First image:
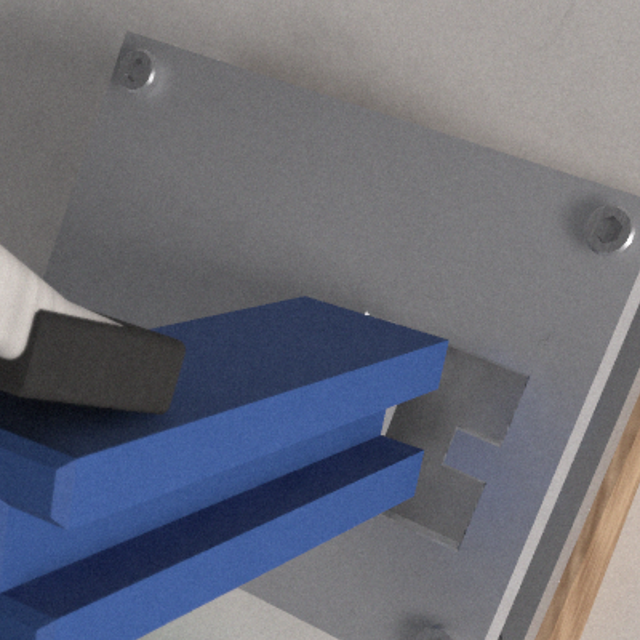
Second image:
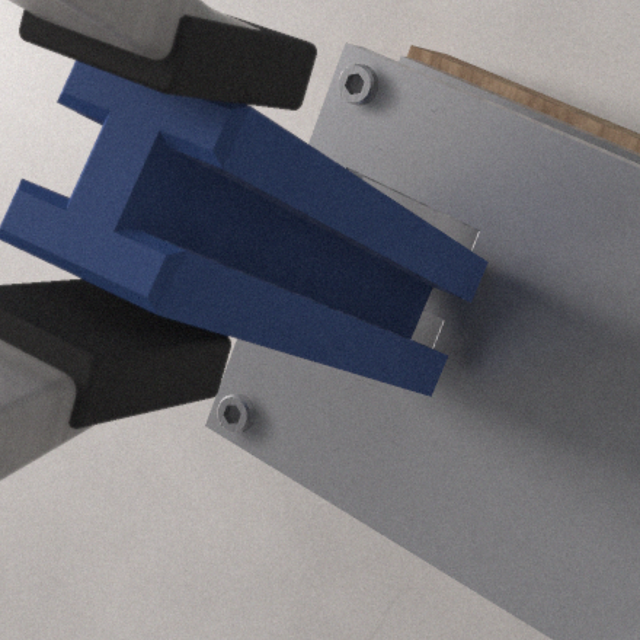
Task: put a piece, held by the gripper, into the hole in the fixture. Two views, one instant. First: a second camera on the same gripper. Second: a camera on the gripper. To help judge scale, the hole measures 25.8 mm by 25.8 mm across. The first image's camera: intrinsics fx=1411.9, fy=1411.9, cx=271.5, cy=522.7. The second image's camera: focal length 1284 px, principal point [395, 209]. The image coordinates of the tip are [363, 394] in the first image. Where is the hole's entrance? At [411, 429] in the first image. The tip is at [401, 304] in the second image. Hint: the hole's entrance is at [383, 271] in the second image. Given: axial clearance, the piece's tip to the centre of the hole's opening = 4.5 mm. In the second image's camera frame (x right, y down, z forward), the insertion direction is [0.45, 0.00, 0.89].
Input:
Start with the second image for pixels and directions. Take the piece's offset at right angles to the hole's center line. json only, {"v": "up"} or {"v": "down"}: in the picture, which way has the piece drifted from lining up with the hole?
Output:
{"v": "down"}
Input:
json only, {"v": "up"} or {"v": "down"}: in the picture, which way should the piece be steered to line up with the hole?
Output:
{"v": "up"}
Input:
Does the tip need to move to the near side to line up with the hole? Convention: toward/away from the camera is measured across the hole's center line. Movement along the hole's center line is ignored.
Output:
No
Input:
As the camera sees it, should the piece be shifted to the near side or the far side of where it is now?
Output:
the far side
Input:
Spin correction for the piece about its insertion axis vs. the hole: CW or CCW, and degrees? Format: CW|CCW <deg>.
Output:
CW 4.2
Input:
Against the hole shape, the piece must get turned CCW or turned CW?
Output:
CW
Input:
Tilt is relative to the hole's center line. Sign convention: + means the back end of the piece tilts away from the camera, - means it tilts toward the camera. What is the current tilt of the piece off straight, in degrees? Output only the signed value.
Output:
-6.8
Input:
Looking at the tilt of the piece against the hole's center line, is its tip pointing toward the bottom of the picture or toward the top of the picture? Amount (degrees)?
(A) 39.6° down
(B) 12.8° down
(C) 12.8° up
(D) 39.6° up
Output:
B
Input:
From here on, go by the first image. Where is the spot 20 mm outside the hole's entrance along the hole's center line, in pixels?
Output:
[355, 421]
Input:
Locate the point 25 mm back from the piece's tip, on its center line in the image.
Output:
[272, 426]
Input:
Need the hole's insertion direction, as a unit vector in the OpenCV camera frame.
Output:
[0.45, 0.00, 0.89]
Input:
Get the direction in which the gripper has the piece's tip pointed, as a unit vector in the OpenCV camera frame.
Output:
[0.51, -0.24, 0.83]
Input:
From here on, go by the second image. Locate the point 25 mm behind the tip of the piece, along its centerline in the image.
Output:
[337, 275]
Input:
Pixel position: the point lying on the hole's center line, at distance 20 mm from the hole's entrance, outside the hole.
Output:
[322, 277]
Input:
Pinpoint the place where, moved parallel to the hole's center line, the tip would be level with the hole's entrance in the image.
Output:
[413, 302]
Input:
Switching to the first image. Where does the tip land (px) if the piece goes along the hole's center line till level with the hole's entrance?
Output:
[375, 396]
